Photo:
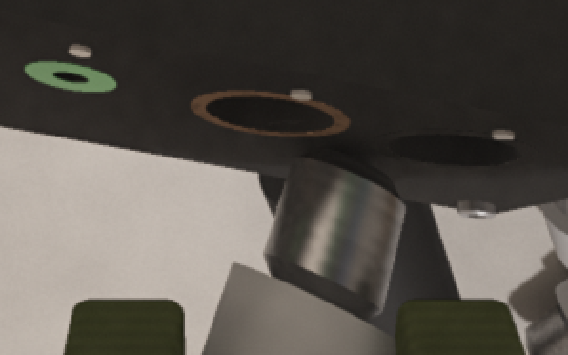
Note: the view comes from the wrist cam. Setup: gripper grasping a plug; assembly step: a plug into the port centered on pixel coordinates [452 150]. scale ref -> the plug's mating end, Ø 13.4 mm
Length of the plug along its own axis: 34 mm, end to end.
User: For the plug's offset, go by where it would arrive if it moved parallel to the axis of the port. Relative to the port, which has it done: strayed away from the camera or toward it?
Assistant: away

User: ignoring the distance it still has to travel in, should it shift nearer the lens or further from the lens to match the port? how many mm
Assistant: nearer the lens, 4.7 mm

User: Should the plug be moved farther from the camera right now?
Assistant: No

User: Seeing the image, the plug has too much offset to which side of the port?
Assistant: The left

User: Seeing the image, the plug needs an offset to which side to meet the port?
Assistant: The right

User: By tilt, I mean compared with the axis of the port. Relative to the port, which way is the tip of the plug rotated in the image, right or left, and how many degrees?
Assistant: Right, 15.9 degrees
